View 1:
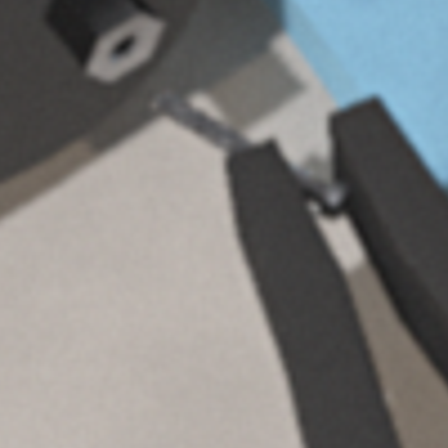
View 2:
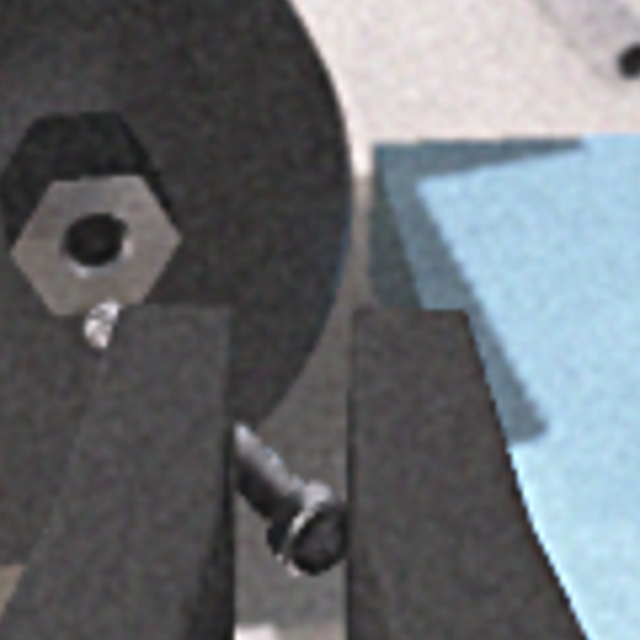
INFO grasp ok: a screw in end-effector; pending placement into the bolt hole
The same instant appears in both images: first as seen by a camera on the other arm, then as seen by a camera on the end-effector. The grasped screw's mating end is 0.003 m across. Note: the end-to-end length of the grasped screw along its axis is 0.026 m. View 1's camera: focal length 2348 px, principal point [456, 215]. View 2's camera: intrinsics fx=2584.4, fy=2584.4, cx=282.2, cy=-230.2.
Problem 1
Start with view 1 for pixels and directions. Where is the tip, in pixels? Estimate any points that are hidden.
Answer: [160, 100]

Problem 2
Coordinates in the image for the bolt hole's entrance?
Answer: [125, 48]

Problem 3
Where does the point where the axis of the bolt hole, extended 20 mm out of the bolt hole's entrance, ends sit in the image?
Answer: [224, 165]

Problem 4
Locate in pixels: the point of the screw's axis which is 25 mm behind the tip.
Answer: [336, 203]

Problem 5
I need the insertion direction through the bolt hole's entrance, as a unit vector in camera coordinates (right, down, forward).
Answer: [-0.62, -0.70, 0.35]

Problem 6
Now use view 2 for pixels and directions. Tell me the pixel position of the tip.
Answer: [104, 322]

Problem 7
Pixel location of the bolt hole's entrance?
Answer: [96, 245]

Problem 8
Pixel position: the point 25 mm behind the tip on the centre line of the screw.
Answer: [315, 533]

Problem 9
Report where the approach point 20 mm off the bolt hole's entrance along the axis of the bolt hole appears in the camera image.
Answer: [145, 416]

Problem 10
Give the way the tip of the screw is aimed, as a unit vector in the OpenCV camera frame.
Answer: [-0.51, -0.28, 0.81]

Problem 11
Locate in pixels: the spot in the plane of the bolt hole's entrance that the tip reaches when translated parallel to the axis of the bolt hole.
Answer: [86, 258]

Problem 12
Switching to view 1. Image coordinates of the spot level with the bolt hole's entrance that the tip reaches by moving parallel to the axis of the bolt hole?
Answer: [122, 54]

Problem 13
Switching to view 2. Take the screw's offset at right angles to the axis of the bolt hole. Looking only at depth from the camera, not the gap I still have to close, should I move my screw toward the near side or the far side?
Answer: Toward the near side.

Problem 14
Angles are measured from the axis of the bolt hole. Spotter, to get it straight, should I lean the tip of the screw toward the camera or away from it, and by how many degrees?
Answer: Away from the camera, 4°

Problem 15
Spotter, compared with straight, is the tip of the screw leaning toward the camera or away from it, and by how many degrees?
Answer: Toward the camera, 4°

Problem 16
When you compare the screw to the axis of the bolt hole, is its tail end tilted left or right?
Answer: Right

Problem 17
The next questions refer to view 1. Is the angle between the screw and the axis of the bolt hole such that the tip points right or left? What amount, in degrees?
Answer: Left, 18 degrees

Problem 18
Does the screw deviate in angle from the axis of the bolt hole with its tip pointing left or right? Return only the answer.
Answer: Left

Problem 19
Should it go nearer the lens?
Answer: Yes
